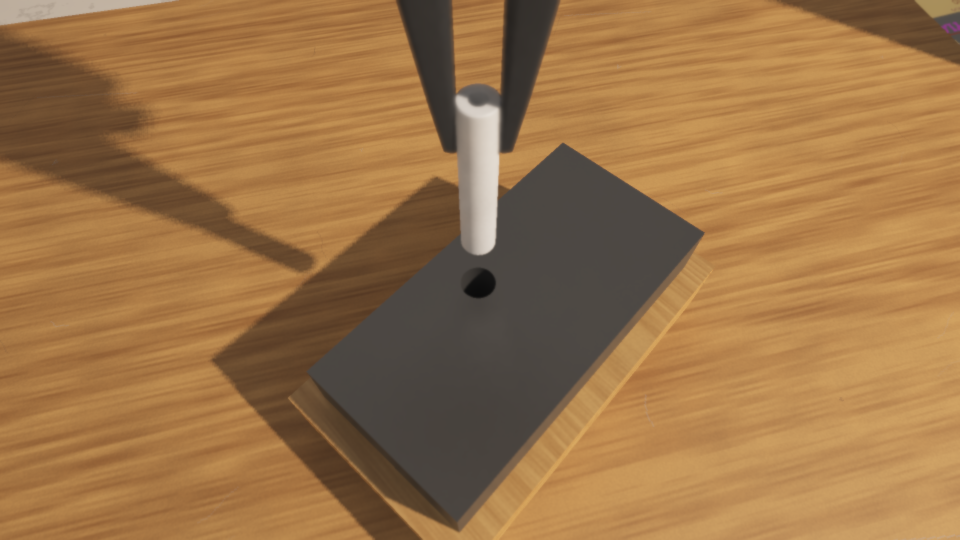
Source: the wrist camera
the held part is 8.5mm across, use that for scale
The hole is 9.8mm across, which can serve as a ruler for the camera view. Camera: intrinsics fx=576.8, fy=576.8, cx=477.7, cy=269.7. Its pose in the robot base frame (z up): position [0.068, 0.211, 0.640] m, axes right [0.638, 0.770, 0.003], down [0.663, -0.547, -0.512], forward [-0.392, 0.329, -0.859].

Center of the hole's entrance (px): (478, 282)
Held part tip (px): (478, 240)
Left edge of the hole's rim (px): (460, 282)
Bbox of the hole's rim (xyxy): [460, 267, 495, 298]
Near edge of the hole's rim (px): (478, 298)
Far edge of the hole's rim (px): (478, 267)
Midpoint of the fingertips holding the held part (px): (478, 140)
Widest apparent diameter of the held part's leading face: 34 px
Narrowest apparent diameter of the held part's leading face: 28 px
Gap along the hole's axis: 17.7 mm
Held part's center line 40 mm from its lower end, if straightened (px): (478, 123)
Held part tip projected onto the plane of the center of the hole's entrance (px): (477, 275)
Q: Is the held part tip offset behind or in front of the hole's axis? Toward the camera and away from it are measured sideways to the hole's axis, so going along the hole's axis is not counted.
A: Behind
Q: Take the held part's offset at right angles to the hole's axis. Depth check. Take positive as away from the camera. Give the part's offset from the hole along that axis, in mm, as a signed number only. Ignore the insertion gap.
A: +2.2
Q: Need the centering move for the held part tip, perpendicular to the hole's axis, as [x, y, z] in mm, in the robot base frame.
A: [1.8, -1.4, 0.0]
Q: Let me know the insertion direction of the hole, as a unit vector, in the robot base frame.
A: [0.00, 0.00, -1.00]
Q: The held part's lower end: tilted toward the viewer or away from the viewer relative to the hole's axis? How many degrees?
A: Away, 1°
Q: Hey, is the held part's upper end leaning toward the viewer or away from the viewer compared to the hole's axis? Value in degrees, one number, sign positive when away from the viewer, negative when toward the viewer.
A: -1
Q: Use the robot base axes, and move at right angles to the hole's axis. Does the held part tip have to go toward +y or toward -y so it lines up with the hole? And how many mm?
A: -y, 1.4 mm
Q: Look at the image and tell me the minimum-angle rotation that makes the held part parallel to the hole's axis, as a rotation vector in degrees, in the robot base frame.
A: [-1, -1, 0]
